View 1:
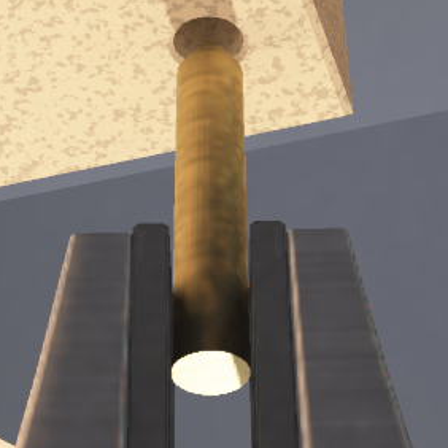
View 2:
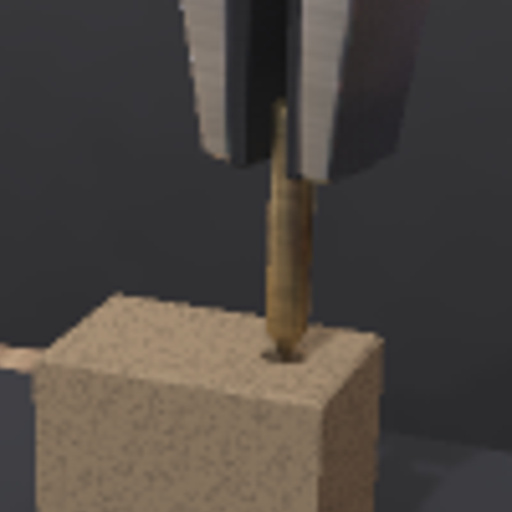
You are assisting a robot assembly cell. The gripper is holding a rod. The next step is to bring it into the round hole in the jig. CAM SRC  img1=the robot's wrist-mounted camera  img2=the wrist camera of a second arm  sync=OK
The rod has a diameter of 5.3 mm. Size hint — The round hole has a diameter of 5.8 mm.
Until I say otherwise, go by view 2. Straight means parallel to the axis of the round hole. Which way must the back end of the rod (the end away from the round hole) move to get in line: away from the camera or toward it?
Toward it
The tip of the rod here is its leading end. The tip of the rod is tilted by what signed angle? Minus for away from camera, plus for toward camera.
+1.5°
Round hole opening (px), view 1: (208,45)
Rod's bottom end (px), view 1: (209,45)
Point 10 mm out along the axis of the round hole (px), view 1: (209,138)
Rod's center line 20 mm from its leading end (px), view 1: (210,240)
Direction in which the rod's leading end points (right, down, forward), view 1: [-0.02, -0.70, 0.71]
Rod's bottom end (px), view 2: (285,353)
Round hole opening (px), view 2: (284,354)
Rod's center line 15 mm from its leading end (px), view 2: (290,236)
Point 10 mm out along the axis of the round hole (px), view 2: (286,278)
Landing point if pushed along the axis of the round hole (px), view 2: (285,354)
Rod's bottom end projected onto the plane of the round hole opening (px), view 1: (209,44)
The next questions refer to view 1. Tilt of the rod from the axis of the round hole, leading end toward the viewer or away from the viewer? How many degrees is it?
Away, 1.6 degrees
